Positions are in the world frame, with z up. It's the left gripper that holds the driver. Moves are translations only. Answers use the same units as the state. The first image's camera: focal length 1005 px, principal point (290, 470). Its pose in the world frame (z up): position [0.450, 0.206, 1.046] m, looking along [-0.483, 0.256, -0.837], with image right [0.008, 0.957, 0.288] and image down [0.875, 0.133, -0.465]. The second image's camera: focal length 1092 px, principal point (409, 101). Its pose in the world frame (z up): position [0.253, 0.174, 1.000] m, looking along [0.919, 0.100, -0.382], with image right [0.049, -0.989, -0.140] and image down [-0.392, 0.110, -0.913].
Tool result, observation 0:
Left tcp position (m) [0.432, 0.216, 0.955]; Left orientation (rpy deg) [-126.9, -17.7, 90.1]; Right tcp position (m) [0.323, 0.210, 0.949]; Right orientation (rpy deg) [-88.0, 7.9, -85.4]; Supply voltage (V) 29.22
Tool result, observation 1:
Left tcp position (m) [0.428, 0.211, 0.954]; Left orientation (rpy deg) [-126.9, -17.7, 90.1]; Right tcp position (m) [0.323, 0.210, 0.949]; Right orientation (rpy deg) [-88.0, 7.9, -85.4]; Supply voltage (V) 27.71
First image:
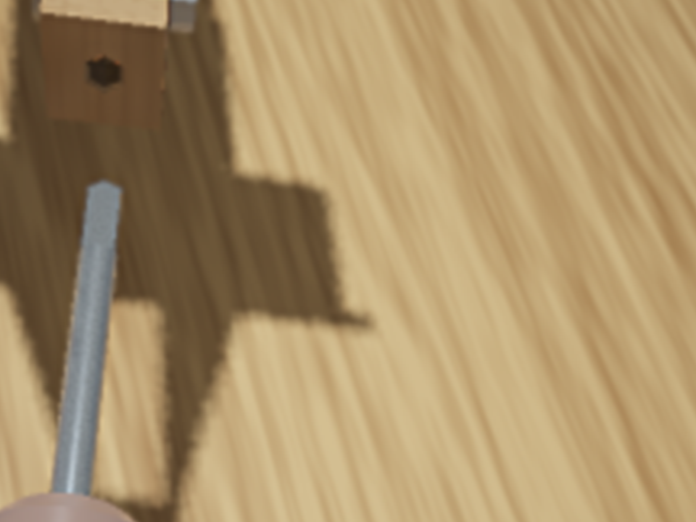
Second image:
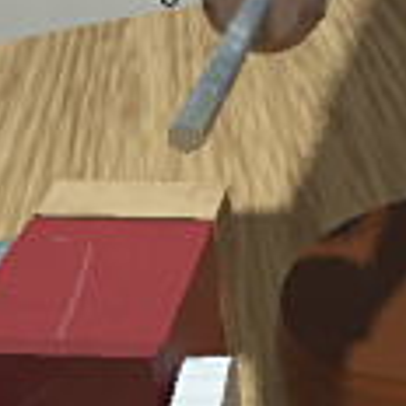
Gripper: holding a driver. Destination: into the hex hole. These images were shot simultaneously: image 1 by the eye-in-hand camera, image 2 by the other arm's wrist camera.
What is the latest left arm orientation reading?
[-126.9, -17.7, 90.1]

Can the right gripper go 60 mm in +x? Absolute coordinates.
[0.383, 0.210, 0.949]

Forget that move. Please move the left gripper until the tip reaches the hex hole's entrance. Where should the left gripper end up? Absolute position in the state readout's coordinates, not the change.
[0.405, 0.209, 0.952]
